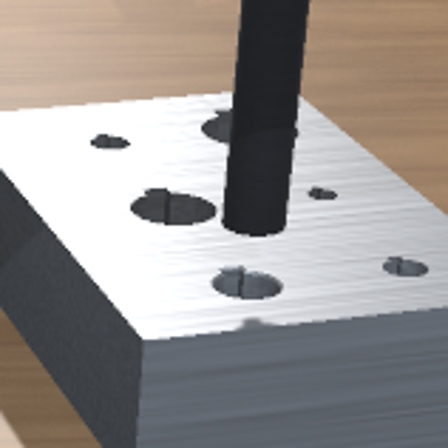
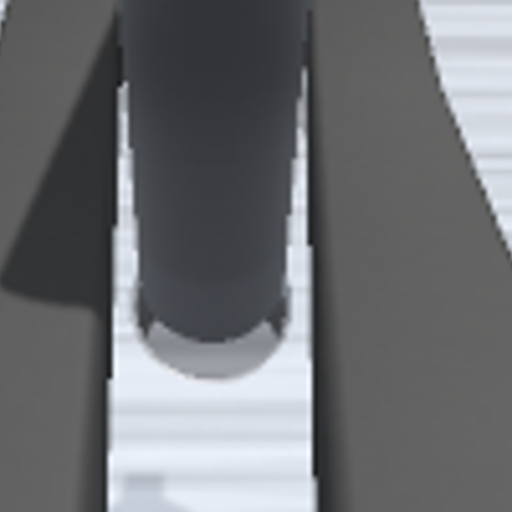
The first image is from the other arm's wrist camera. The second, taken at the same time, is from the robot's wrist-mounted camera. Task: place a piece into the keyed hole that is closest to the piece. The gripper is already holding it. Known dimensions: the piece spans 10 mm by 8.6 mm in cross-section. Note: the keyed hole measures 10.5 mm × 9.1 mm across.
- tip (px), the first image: [253, 224]
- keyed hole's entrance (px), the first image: [247, 284]
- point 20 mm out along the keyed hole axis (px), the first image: [261, 142]
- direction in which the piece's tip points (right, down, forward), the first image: [-0.01, 0.83, 0.55]
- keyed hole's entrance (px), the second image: [211, 304]
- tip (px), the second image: [212, 271]
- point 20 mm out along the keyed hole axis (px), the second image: [211, 221]
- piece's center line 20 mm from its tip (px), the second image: [212, 180]
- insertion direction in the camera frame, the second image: [-0.04, 0.31, 0.95]
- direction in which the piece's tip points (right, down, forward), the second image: [-0.04, 0.31, 0.95]
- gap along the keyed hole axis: 8.7 mm
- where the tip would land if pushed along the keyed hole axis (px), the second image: [211, 305]
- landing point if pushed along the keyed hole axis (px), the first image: [247, 284]
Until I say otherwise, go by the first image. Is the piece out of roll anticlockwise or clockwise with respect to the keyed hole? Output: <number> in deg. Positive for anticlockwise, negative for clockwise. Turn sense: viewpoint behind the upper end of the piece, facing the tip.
0
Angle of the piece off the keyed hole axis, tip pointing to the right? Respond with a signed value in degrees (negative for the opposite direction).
0
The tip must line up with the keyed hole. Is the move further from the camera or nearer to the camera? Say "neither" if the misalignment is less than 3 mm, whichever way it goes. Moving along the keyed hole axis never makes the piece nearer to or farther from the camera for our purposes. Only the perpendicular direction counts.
neither
